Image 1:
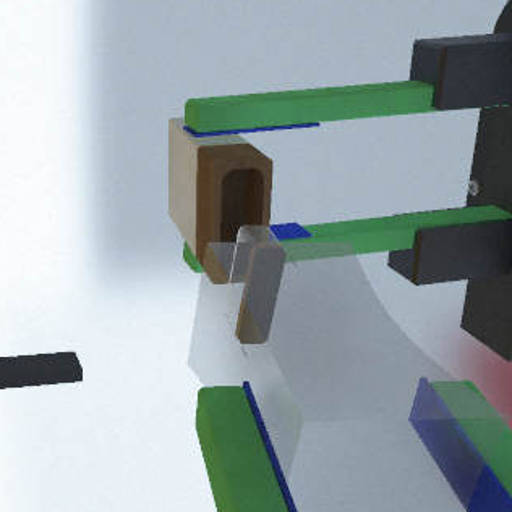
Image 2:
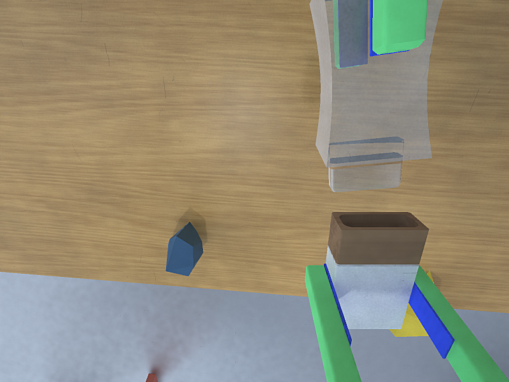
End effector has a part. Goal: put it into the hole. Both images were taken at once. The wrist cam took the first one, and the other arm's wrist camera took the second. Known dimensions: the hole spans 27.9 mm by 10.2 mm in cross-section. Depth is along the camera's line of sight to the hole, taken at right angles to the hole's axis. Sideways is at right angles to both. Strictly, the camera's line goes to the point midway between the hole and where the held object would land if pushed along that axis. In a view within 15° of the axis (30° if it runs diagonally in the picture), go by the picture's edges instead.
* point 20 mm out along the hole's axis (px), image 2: [387, 170]
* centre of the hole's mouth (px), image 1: [241, 223]
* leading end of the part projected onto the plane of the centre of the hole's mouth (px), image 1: [228, 248]
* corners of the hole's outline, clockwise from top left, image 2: [337, 214], [407, 214], [421, 227], [345, 227]
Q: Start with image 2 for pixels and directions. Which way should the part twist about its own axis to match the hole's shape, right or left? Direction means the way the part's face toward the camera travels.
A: right
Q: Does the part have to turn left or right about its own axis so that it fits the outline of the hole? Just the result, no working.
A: right
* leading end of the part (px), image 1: [245, 270]
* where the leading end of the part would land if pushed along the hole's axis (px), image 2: [358, 216]
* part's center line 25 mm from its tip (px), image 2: [365, 118]
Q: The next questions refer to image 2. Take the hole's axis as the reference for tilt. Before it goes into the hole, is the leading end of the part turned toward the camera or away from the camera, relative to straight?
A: away
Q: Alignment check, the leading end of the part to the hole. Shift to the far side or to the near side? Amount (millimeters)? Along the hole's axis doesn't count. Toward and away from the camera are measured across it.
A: 0 mm
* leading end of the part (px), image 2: [363, 186]
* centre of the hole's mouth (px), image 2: [377, 220]
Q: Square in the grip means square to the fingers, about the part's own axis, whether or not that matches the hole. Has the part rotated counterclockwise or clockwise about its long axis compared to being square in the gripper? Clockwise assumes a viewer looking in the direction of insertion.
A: clockwise
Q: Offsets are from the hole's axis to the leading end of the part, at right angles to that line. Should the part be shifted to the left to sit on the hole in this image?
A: No
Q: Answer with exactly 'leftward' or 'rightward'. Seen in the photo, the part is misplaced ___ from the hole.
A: leftward
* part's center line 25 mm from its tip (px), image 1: [285, 338]
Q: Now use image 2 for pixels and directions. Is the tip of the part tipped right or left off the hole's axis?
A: right
